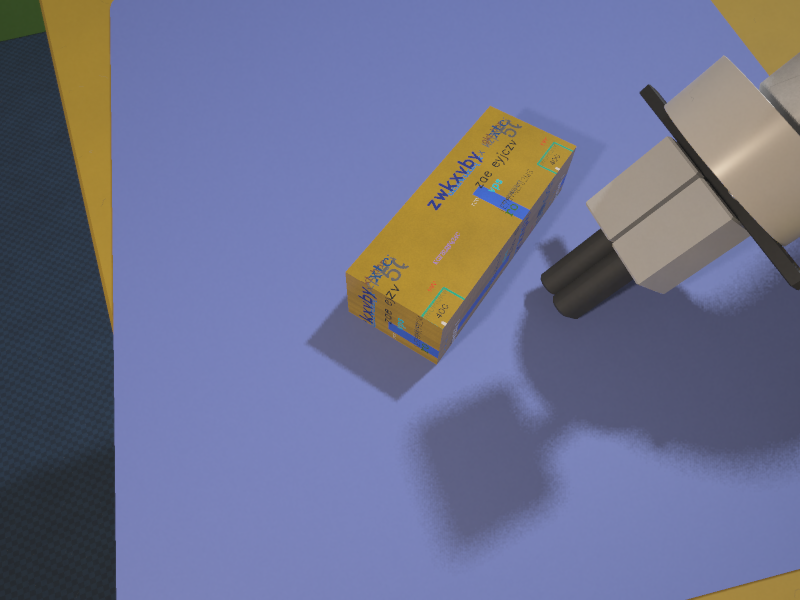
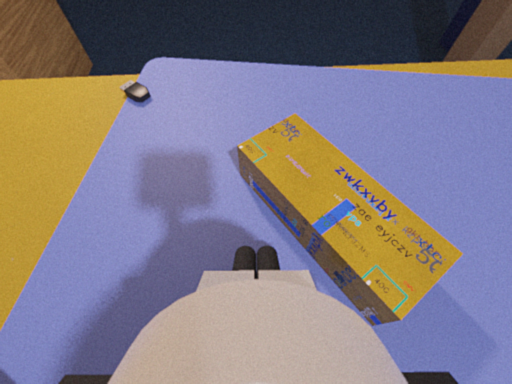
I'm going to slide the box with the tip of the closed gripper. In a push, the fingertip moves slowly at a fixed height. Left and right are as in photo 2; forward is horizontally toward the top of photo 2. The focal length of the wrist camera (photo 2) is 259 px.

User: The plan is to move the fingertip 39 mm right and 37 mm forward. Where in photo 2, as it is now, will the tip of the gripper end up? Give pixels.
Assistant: (311, 207)

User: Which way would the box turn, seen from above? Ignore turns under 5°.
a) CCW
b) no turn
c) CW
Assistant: c
